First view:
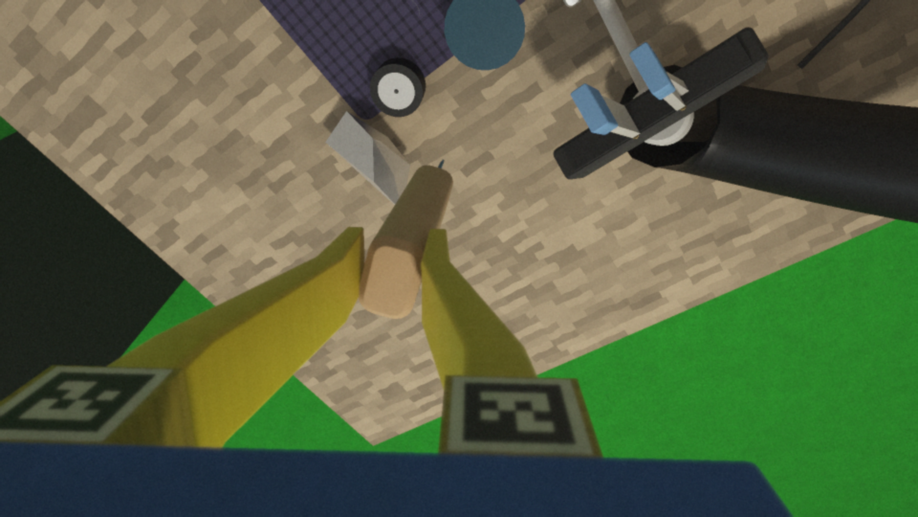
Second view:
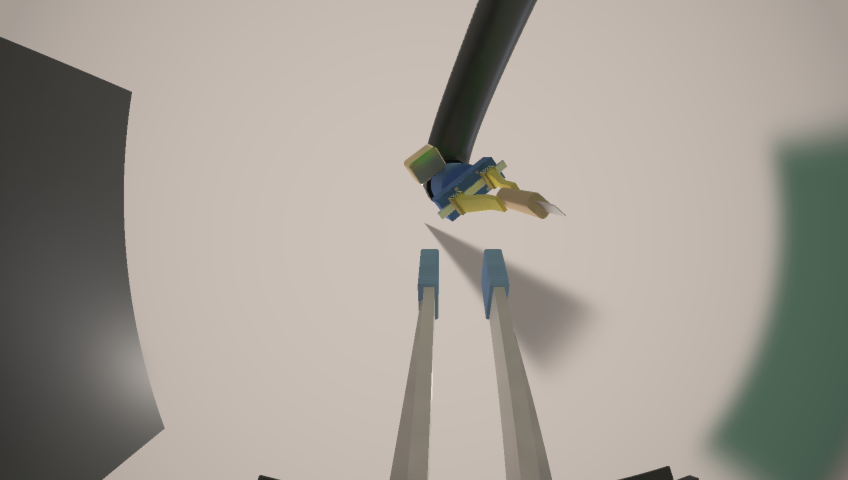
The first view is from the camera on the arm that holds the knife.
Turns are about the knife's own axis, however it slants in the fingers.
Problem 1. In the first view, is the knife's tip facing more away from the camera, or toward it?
away
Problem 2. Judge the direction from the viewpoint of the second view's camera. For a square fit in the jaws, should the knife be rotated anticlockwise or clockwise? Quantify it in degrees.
15 degrees clockwise
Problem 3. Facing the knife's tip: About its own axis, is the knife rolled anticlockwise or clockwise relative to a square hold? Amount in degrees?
15 degrees anticlockwise
